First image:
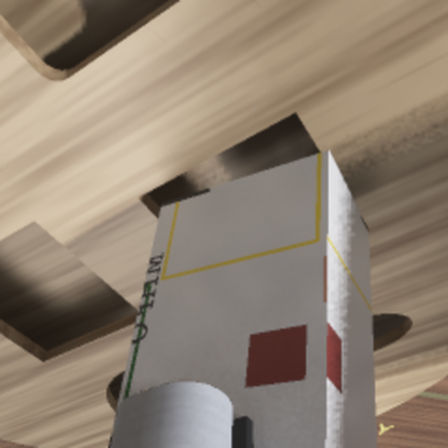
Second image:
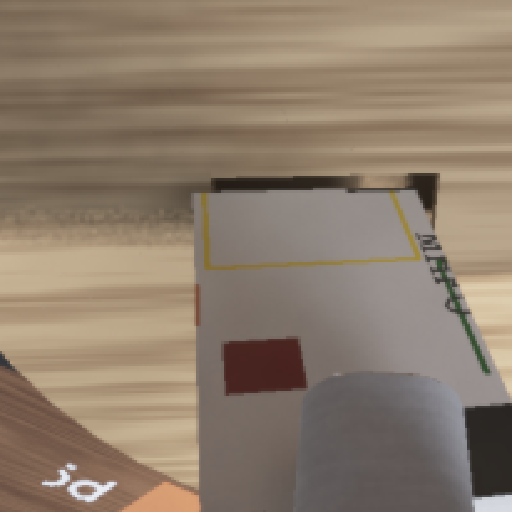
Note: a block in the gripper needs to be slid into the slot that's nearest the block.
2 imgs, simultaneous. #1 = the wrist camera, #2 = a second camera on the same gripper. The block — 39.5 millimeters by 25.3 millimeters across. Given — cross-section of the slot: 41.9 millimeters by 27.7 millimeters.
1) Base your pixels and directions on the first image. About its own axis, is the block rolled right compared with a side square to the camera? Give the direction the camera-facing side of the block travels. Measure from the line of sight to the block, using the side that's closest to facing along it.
no

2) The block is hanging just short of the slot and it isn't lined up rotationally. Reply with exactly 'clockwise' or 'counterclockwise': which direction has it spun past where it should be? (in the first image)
clockwise

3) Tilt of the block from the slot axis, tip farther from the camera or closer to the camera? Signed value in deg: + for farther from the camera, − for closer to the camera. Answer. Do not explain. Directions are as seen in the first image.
-9

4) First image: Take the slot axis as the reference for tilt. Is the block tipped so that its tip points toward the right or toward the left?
Its tip points toward the right.

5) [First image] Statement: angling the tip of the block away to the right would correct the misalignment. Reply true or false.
false

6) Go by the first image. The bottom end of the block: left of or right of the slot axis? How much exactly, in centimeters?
right, 0.48 cm
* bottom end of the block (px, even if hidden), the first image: [265, 213]
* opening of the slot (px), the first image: [245, 200]
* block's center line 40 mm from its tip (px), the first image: [251, 374]
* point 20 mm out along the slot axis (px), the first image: [243, 260]
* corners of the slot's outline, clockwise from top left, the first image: [137, 197], [295, 111], [352, 204], [205, 269]
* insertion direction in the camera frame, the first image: [0.02, -0.74, 0.67]
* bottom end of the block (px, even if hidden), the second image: [303, 245]
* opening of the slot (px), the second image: [327, 232]
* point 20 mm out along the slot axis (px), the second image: [329, 306]
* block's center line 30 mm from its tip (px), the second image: [327, 354]
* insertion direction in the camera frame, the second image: [-0.04, -0.69, 0.72]
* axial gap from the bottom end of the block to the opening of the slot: 0.56 cm
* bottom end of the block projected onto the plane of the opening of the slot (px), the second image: [304, 226]
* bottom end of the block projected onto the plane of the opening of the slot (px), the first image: [265, 198]
